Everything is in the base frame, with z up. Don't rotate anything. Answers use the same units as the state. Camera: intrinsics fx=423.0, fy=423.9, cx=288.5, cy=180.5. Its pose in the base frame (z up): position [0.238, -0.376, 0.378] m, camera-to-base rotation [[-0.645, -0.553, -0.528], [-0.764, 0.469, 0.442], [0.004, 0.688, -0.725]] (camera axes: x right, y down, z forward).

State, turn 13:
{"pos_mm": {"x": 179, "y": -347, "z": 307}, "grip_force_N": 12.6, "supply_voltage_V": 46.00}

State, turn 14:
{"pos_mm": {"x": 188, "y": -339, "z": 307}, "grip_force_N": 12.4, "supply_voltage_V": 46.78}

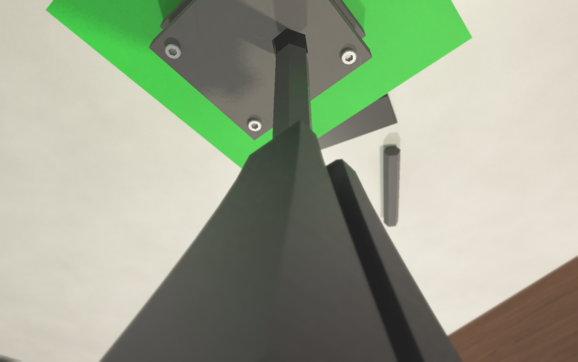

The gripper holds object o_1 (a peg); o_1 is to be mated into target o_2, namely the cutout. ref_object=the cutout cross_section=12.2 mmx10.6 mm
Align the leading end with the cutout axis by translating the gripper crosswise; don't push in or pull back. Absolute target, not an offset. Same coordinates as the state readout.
{"x": 189, "y": -339, "z": 307}
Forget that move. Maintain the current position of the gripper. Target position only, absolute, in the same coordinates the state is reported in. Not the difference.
{"x": 188, "y": -339, "z": 307}
